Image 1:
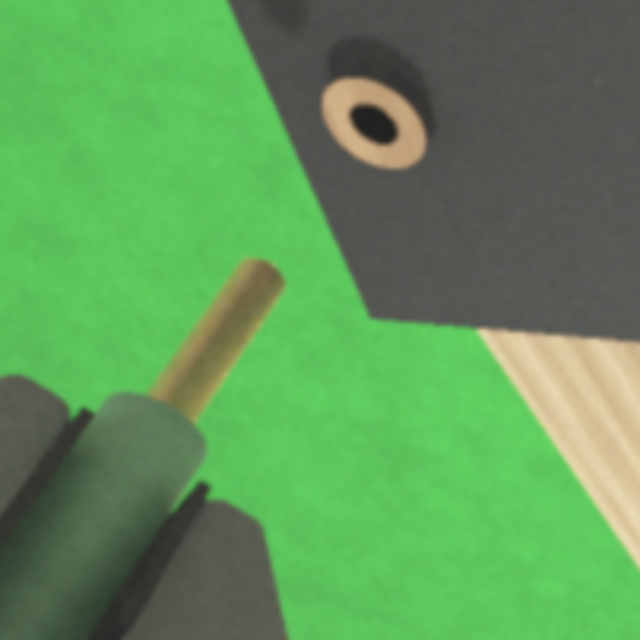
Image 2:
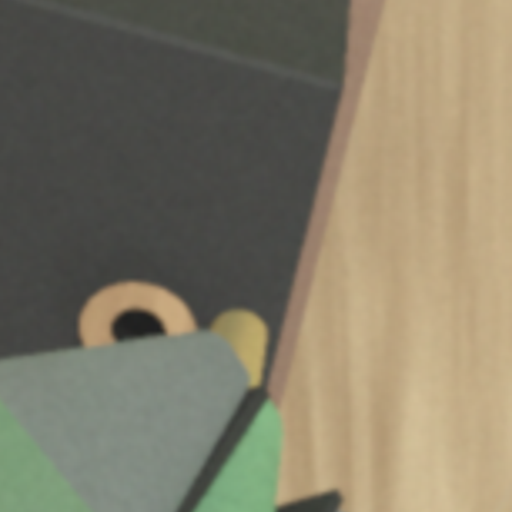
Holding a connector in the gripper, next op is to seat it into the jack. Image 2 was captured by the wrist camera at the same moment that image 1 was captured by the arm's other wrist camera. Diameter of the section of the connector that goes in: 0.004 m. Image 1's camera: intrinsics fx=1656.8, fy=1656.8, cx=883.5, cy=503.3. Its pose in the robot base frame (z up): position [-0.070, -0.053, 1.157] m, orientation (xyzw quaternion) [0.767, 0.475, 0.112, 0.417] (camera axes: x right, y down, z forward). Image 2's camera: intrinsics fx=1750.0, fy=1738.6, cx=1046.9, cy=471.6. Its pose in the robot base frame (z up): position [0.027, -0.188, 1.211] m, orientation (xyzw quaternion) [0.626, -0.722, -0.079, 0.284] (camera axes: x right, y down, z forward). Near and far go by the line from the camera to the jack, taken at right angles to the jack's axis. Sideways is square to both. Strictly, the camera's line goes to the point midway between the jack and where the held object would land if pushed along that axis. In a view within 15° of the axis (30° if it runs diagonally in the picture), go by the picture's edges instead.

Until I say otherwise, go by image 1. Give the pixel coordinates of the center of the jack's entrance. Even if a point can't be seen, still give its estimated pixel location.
x=374, y=124
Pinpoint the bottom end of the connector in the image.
x=265, y=271
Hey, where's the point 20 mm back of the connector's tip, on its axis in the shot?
x=141, y=449
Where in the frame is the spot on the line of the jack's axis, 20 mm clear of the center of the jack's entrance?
x=261, y=287
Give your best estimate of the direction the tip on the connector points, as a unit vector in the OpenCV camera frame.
[0.22, -0.75, 0.63]
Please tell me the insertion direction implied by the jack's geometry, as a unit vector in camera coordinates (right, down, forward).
[0.22, -0.75, 0.63]
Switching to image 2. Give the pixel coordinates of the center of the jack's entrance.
x=138, y=330
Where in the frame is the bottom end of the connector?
x=239, y=330
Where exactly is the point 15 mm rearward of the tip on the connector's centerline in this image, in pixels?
x=225, y=412
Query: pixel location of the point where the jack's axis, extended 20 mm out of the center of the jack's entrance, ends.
x=107, y=436
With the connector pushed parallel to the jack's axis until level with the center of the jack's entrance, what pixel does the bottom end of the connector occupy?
x=248, y=278
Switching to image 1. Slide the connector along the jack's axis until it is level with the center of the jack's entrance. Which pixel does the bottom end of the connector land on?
x=324, y=187
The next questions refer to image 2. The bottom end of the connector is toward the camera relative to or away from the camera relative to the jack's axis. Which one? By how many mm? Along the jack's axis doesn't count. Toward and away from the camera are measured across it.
7.0 mm toward
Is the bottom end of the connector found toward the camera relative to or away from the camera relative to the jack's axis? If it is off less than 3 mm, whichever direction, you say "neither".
Toward
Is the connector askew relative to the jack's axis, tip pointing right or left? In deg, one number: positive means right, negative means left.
0.0
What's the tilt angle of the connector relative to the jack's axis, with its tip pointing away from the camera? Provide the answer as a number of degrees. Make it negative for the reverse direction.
0.0
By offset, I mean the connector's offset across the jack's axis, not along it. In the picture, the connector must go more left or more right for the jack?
More left
